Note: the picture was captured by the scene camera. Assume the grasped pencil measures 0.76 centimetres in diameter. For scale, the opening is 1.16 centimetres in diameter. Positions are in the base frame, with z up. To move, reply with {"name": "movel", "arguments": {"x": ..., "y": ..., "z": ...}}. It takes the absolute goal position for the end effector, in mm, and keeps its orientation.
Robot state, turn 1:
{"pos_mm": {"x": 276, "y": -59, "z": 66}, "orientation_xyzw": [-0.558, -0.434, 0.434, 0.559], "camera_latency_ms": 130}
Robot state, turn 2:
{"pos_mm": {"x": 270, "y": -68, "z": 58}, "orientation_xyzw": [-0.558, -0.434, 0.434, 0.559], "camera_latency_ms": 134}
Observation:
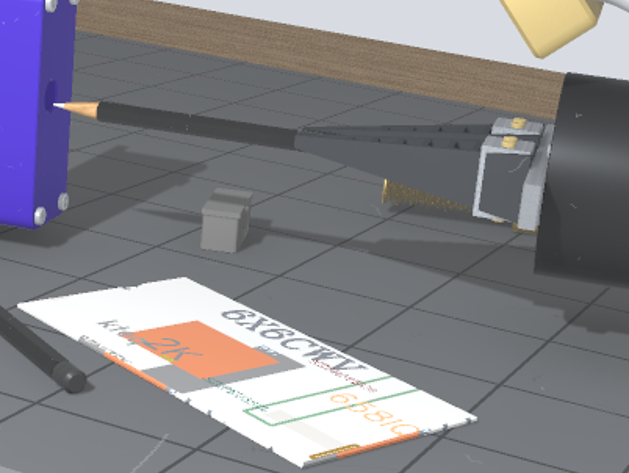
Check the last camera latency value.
134 ms
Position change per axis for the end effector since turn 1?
{"x": -6, "y": -9, "z": -8}
